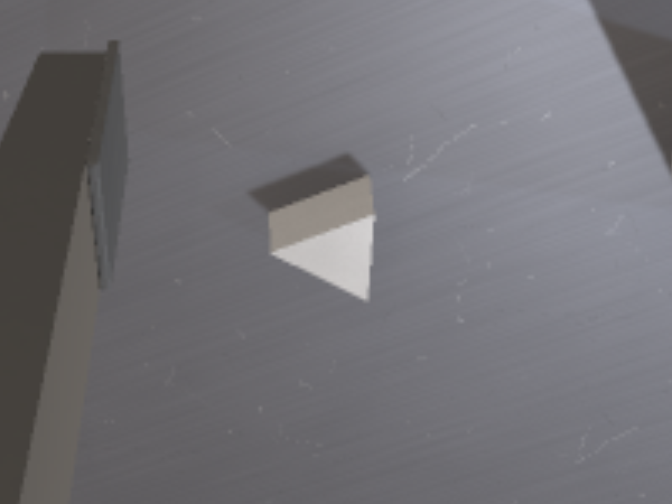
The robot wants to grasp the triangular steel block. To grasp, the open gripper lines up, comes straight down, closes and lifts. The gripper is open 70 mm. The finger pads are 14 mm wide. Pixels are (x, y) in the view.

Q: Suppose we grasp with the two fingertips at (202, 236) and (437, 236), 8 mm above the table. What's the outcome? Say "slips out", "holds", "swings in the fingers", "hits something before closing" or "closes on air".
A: holds
